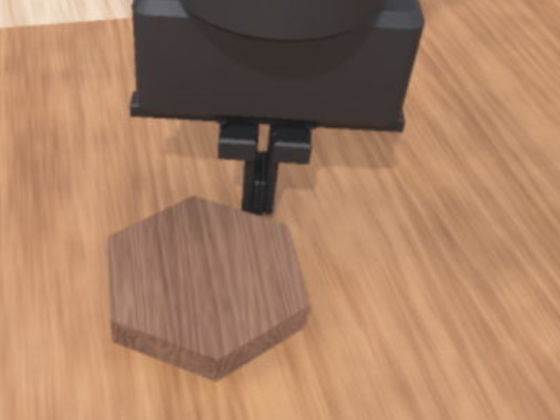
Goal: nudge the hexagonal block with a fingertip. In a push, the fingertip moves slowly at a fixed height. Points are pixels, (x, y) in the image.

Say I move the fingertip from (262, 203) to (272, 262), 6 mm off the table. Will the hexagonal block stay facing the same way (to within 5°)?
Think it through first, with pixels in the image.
In the image, it goes mostly down.
The center of mass is at (204, 281).
The push's line passes right of the center of mass.
Pushing down, right of the center of mass, turns it clockwise.
Answer: No
